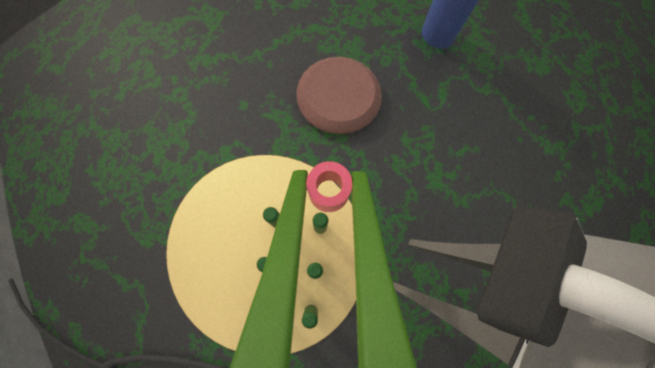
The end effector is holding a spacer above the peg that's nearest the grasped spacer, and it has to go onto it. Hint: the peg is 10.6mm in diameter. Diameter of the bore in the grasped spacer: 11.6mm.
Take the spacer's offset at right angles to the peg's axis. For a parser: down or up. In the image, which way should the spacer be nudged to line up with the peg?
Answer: down
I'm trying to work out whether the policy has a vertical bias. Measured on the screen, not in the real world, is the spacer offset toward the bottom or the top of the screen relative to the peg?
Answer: Top
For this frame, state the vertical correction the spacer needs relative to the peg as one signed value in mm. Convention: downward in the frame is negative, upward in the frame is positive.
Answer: -6.4 mm
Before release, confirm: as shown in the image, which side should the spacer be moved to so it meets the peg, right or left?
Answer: Left
